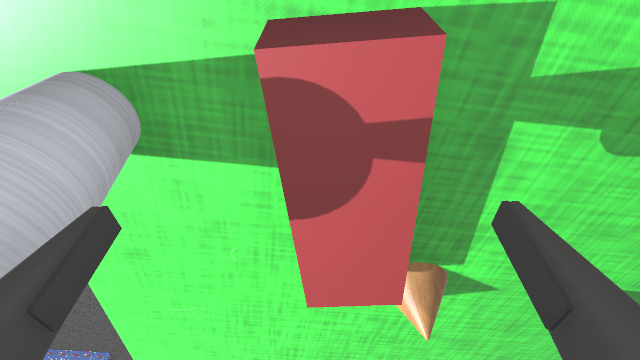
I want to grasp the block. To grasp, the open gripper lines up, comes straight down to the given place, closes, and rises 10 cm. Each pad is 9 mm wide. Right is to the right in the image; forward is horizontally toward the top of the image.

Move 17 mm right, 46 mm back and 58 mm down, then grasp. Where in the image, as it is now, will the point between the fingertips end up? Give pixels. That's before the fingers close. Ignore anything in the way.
(344, 192)

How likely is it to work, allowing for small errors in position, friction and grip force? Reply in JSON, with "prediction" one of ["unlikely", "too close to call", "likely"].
{"prediction": "likely"}
